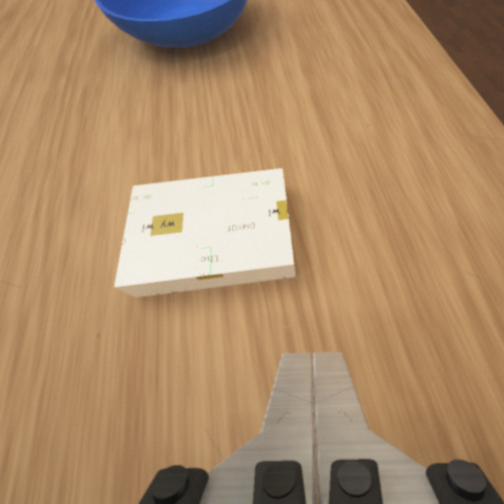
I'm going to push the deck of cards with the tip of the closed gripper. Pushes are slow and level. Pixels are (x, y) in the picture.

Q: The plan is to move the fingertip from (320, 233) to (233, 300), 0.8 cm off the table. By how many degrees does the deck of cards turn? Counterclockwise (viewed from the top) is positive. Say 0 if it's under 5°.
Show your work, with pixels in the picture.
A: In the picture, it goes mostly left.
The center of mass is at (211, 230).
The push's line passes below the center of mass.
Pushing left, below the center of mass, turns it clockwise.
Answer: -41
